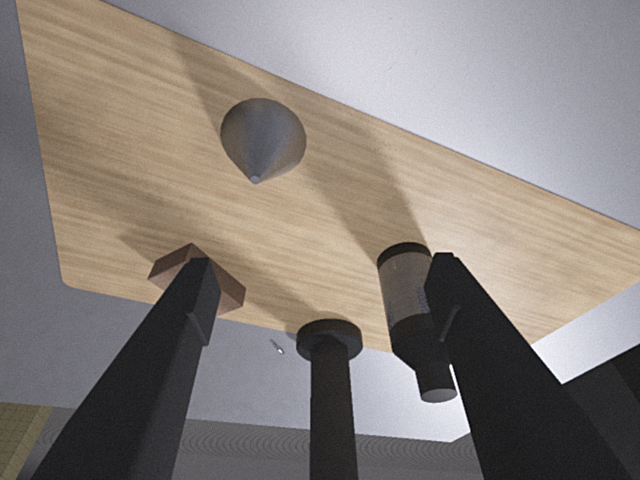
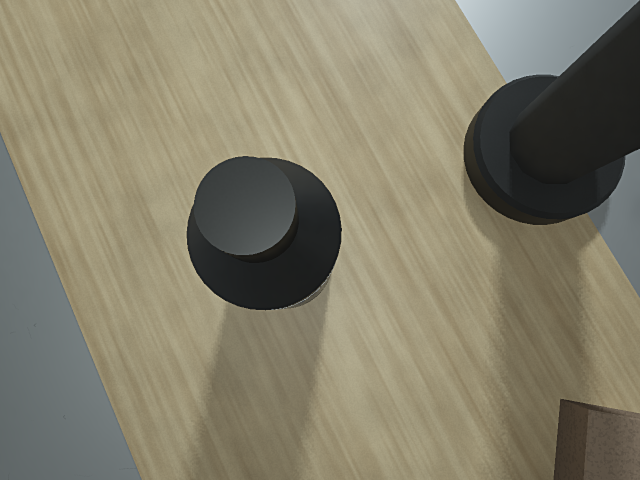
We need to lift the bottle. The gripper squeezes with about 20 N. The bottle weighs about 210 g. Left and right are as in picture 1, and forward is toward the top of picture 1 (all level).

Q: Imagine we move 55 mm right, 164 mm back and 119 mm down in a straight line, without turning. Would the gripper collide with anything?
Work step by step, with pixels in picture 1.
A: Path of the gripper's tip: [321, 273] to [377, 288]
Height above the table: 163 mm to 44 mm
After 171 mm, a finger hits the bottle at [432, 327].
Answer: Yes
